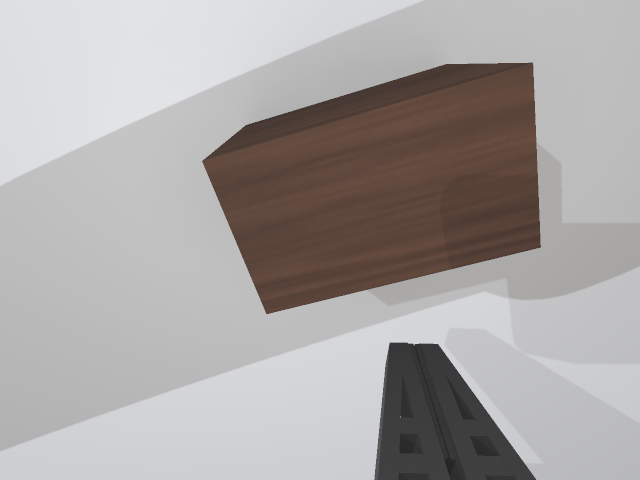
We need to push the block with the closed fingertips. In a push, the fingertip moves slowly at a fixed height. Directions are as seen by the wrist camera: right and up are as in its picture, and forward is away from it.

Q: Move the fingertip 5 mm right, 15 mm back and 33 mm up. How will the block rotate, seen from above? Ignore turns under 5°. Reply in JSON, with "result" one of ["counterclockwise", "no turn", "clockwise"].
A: {"result": "counterclockwise"}

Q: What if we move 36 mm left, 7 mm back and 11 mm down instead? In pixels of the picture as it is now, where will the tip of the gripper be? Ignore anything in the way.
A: (262, 413)
